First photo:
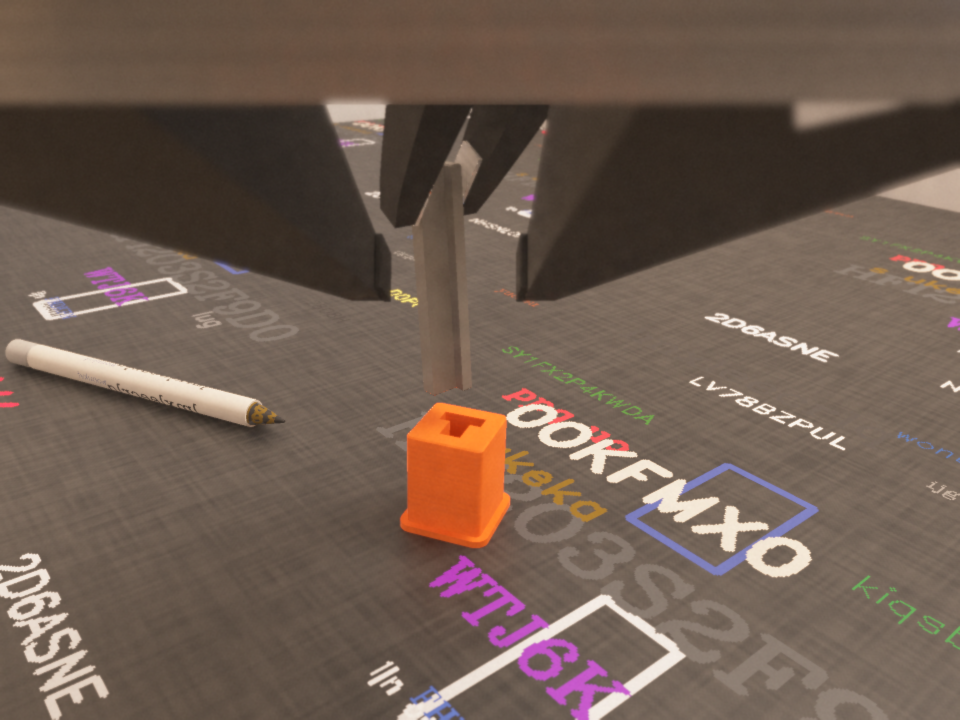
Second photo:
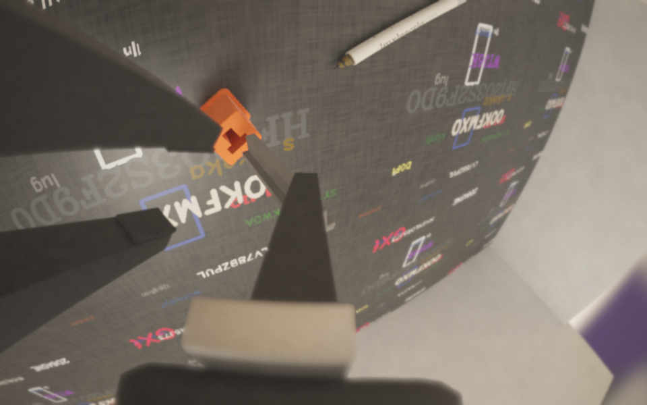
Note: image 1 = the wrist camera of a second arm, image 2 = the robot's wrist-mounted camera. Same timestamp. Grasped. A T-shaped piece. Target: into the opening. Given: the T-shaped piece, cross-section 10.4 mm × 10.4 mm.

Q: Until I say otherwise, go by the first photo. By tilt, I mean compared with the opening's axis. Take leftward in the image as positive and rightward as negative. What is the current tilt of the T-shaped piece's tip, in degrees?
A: -4°

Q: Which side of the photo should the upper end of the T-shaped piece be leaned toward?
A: The right.

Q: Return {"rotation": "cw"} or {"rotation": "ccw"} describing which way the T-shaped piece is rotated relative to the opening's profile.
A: {"rotation": "cw"}

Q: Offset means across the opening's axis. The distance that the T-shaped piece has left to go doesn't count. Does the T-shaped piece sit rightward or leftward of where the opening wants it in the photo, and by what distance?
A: Leftward, 3.7 mm

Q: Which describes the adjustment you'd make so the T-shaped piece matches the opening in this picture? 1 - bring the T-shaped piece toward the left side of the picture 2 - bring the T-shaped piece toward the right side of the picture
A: 2

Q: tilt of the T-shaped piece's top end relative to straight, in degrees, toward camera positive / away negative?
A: -2°

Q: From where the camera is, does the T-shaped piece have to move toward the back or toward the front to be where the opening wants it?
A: front

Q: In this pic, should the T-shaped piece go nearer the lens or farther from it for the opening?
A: Nearer
